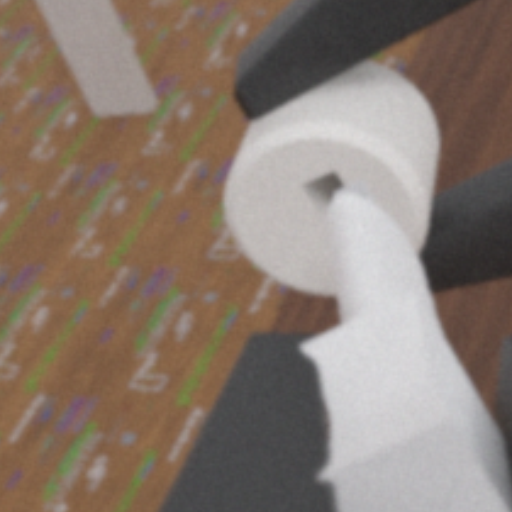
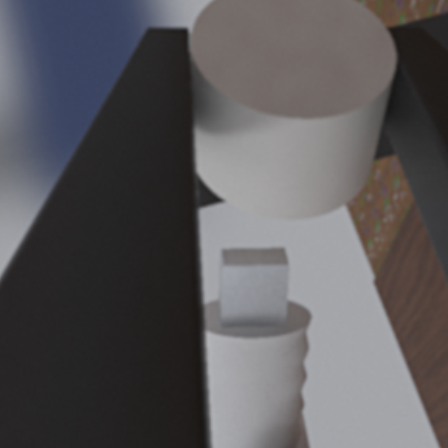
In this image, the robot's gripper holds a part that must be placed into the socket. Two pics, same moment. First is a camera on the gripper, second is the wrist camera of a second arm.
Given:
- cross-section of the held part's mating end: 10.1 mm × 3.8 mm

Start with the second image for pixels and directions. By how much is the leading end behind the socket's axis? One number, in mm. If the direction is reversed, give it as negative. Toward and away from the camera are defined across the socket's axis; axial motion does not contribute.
-8
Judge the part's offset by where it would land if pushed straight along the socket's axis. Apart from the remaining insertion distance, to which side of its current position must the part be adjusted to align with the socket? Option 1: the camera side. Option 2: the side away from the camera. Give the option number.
2
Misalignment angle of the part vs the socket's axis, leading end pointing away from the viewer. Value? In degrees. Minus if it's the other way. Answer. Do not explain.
14
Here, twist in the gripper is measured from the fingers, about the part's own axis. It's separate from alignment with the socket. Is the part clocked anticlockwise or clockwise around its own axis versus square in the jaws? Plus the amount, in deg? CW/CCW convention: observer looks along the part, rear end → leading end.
31° anticlockwise
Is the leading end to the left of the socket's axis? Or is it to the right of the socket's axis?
left
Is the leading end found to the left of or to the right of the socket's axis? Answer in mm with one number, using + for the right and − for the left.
-2
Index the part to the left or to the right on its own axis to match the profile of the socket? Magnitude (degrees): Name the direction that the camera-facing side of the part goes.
1° left
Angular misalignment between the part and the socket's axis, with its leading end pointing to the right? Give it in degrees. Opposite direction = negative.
-3
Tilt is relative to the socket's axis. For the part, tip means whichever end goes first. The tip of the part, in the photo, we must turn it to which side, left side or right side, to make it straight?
right
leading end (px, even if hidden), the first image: (366, 217)
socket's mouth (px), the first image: (339, 211)
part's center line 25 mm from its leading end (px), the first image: (391, 319)
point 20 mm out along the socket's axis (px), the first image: (317, 297)
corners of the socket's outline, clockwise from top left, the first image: (300, 184), (335, 170), (377, 238), (343, 251)
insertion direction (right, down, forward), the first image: [0.23, -0.52, 0.82]
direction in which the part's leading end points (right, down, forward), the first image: [0.03, -0.42, 0.91]
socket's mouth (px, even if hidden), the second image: (280, 162)
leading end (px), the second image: (254, 256)
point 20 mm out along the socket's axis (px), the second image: (269, 240)
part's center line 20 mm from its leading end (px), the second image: (249, 353)
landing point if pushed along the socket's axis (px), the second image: (260, 206)
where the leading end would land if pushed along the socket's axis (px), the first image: (377, 167)
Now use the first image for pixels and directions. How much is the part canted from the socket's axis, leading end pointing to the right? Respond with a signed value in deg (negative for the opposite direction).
-11
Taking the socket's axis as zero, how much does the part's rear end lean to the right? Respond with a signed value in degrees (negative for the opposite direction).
11
